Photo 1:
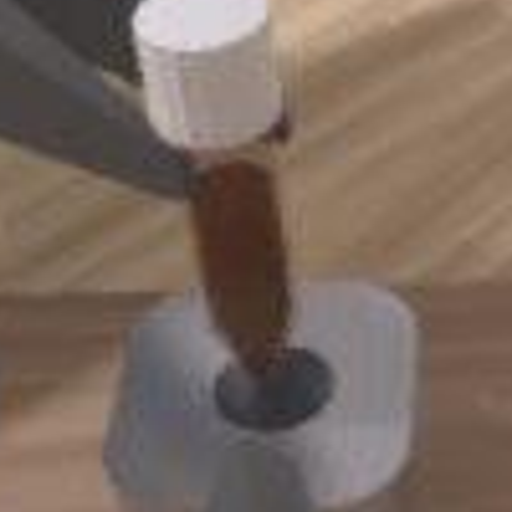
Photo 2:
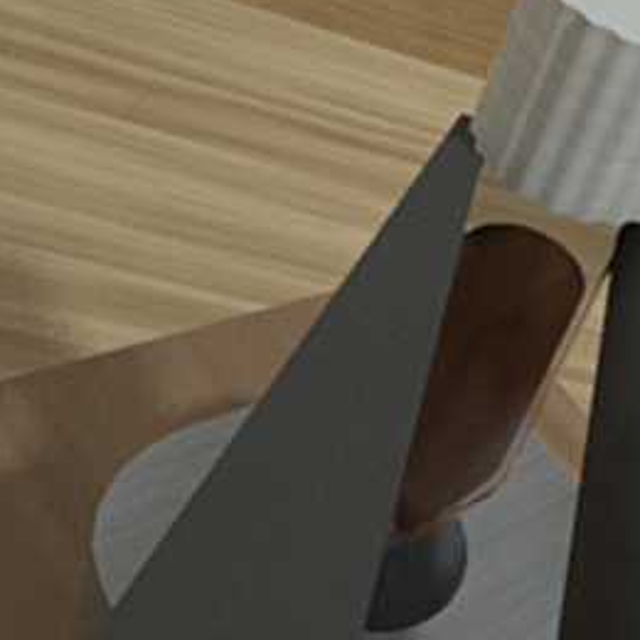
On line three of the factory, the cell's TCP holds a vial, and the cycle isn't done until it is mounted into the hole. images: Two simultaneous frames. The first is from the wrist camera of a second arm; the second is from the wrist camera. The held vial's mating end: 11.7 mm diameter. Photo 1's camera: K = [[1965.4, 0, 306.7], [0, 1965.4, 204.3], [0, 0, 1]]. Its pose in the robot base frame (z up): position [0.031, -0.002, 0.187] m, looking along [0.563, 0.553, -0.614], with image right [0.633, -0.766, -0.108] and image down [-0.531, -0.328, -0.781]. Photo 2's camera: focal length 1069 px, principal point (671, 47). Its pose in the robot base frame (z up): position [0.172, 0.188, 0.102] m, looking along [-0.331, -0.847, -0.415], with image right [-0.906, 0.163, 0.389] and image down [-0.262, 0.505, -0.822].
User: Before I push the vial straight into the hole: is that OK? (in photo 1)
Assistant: Yes. It's lined up and straight, so guide it straight in.
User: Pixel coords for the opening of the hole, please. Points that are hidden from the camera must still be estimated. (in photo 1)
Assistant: (273, 387)
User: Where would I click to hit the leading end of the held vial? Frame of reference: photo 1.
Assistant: (262, 377)
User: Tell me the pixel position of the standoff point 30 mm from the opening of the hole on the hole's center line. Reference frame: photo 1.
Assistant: (242, 198)
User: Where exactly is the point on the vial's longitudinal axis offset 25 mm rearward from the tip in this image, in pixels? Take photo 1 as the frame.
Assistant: (235, 218)
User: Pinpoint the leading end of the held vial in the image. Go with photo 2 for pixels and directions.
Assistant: (406, 526)
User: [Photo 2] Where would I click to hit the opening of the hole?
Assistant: (379, 543)
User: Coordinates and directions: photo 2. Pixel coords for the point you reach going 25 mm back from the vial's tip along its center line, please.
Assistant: (501, 312)
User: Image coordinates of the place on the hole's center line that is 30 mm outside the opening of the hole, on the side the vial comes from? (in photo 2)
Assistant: (492, 286)
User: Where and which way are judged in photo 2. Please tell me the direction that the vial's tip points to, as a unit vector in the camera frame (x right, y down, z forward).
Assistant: [-0.39, 0.82, 0.42]
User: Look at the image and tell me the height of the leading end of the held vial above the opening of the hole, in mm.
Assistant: 2.9
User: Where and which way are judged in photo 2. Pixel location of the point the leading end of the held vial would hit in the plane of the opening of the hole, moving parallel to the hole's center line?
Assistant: (396, 547)
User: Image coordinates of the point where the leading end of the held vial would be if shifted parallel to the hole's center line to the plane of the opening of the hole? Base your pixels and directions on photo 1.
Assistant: (264, 394)
